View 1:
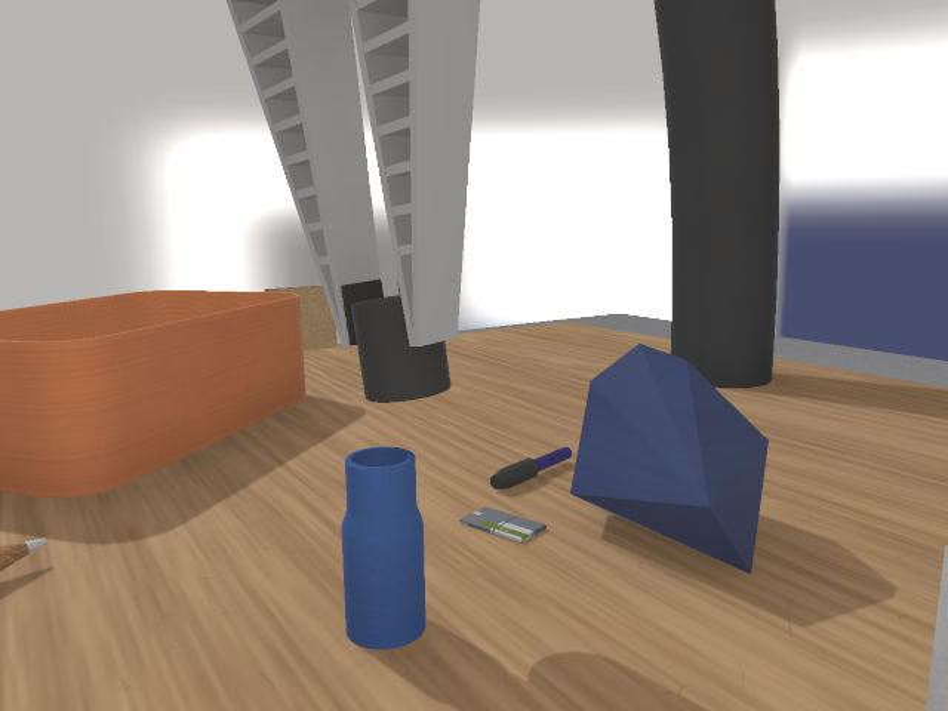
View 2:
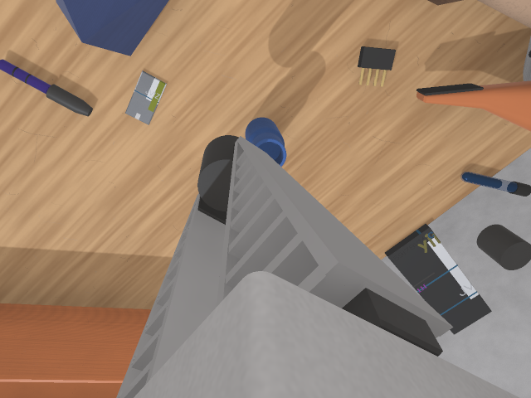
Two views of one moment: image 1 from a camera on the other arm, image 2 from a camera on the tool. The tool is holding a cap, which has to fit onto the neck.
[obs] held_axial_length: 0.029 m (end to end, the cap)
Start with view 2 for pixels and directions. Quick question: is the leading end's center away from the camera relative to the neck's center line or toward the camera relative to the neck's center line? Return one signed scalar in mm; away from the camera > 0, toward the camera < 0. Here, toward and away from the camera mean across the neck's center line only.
-6
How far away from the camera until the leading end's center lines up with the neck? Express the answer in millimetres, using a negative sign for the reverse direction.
6
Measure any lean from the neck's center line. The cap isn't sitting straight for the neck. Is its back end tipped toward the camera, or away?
Away
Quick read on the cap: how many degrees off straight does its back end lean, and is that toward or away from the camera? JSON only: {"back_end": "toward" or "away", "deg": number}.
{"back_end": "away", "deg": 7}
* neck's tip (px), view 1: (380, 457)
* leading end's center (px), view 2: (229, 159)
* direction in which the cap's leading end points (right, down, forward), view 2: [-0.07, -0.52, 0.85]
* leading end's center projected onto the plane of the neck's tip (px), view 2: (229, 151)
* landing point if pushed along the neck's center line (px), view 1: (409, 434)
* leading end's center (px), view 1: (408, 392)
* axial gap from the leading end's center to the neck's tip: 14 mm
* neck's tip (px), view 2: (269, 155)
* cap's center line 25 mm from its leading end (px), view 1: (396, 312)
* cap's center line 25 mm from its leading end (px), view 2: (228, 182)
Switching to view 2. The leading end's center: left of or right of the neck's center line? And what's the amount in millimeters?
left, 22 mm
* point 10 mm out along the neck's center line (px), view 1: (379, 422)
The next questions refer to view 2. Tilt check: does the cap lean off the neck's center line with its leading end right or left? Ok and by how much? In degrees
right, 2°
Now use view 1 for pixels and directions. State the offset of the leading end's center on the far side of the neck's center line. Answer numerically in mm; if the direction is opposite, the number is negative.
21
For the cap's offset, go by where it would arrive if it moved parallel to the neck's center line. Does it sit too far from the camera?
Yes.
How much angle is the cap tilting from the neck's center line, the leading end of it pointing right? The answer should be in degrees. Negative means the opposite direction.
7
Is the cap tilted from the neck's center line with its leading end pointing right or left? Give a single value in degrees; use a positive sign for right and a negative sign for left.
7
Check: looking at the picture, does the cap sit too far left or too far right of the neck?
Too far right
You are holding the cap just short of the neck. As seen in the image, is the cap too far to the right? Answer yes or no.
Yes
